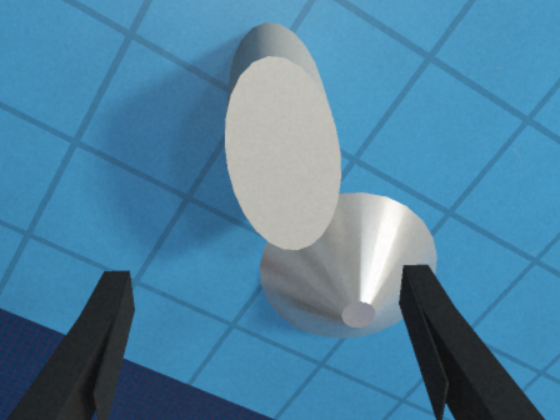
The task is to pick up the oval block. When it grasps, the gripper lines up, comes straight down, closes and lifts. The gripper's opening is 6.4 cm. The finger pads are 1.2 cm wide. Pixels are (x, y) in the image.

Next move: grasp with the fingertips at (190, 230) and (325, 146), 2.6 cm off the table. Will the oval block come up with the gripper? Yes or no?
No
